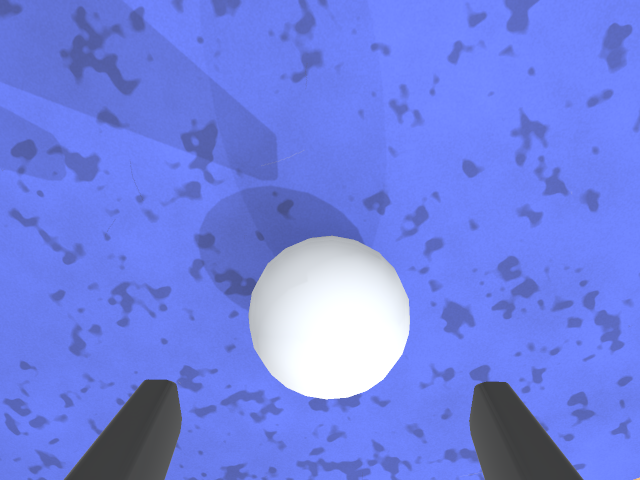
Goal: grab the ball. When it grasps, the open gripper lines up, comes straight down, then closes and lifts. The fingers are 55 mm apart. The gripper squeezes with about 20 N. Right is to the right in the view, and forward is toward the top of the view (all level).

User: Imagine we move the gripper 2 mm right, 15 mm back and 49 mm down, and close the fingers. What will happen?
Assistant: It's held firmly, and lifts cleanly.
